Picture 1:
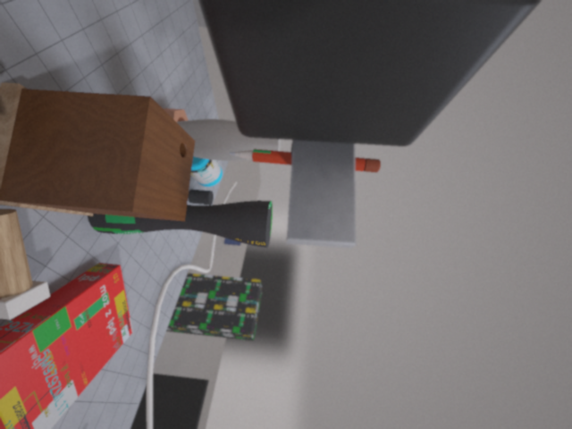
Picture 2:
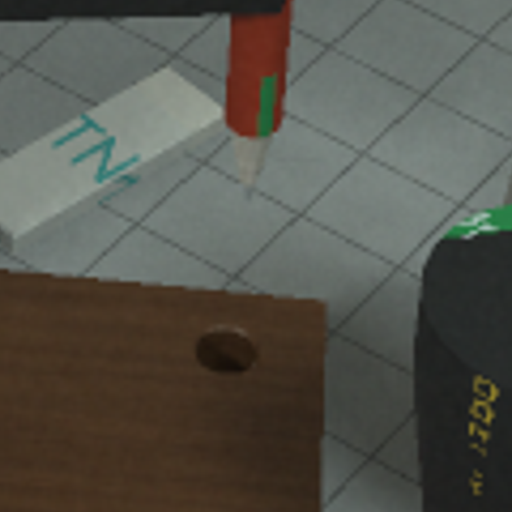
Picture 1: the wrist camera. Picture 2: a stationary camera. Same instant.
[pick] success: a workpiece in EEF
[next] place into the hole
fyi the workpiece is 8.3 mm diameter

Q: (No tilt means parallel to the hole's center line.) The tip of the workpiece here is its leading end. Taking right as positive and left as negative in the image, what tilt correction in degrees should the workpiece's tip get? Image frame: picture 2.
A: -3°
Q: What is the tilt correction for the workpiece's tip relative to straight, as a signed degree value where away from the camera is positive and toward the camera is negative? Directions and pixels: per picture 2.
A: -2°
